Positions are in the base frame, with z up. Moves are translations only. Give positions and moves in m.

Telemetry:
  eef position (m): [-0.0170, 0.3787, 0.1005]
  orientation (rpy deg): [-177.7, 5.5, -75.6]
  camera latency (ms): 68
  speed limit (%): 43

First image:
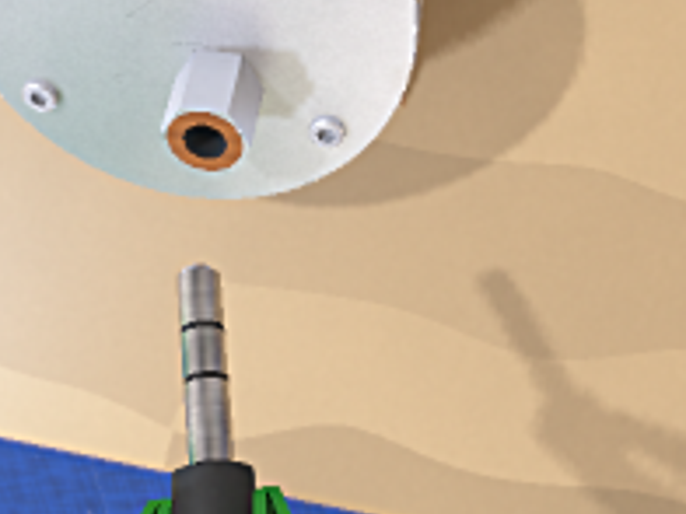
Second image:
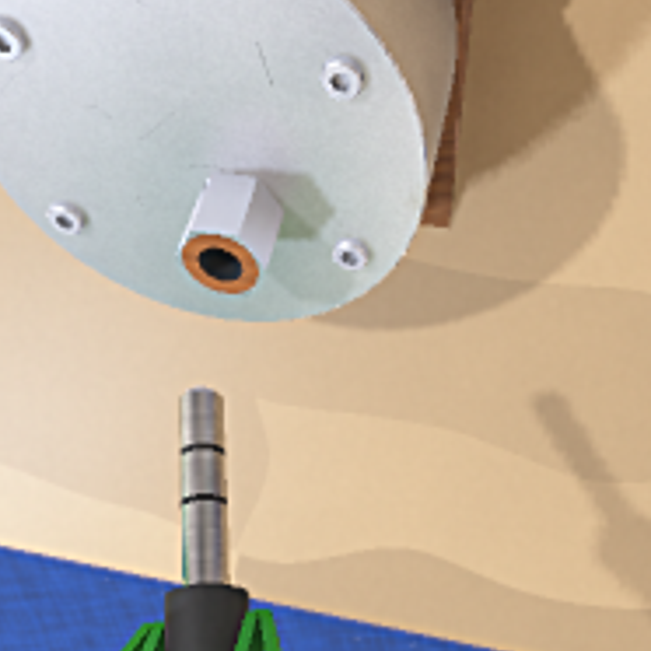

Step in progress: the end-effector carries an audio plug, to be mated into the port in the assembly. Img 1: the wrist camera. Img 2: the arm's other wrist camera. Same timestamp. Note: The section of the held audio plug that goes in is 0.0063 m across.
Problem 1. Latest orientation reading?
[-177.7, 5.5, -75.6]

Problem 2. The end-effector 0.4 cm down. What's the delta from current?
[0.0000, 0.0000, -0.0040]
